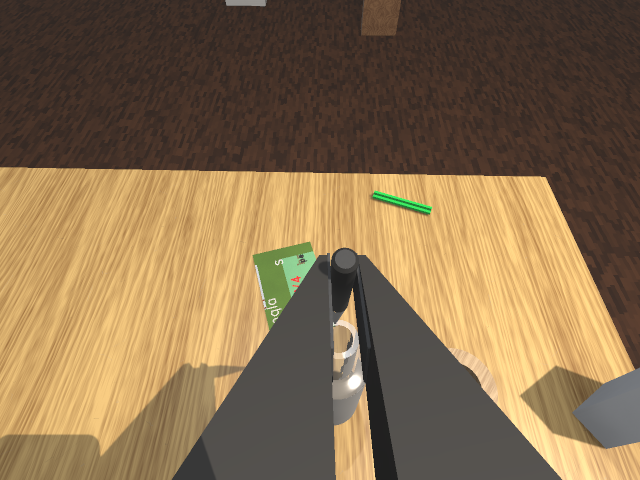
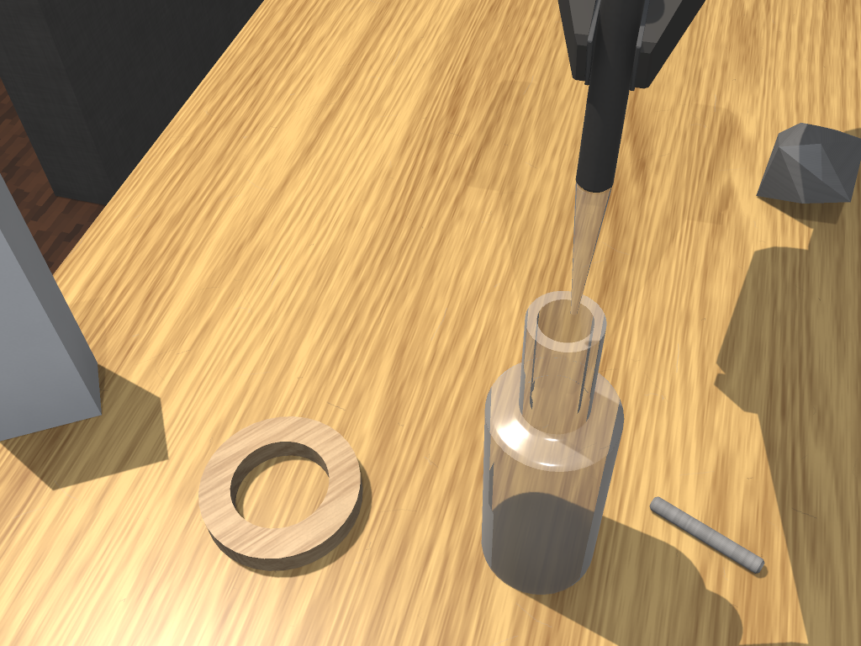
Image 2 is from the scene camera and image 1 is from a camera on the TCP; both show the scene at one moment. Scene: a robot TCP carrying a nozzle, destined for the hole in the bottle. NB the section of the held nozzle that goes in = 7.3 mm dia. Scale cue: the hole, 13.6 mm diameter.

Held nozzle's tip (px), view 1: (335, 322)
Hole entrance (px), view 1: (338, 338)
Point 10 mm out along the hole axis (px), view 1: (339, 330)
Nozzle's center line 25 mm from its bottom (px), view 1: (337, 308)
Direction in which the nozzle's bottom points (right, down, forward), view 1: [0.00, 0.42, 0.91]
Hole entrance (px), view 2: (565, 320)
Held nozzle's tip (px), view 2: (573, 313)
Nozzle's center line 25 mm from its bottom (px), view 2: (588, 219)
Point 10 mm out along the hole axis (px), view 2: (569, 292)
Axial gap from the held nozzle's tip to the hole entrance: 8.4 mm
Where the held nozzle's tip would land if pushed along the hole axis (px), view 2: (570, 336)
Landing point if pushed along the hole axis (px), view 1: (334, 329)
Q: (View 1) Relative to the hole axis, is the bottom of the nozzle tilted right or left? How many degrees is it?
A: 1° left
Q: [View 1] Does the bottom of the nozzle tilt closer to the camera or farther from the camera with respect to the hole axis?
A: Farther
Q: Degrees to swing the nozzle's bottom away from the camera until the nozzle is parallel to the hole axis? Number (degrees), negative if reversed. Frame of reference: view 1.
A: -11
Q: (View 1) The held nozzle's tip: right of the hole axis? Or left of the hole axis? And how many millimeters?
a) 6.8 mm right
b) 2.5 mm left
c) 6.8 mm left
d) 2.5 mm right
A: b
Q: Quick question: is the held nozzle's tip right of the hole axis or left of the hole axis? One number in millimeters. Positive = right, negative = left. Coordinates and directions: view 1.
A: -2.5
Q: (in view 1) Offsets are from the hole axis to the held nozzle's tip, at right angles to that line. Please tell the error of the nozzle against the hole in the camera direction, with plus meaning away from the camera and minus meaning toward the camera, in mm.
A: +4.3 mm
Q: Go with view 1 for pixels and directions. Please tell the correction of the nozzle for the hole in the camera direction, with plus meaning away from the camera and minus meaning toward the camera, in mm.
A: -4.3 mm
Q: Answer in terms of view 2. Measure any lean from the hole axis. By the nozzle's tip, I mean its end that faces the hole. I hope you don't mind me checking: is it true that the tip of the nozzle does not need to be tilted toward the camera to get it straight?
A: Yes
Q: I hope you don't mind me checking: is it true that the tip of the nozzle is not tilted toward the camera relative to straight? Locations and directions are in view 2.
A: No
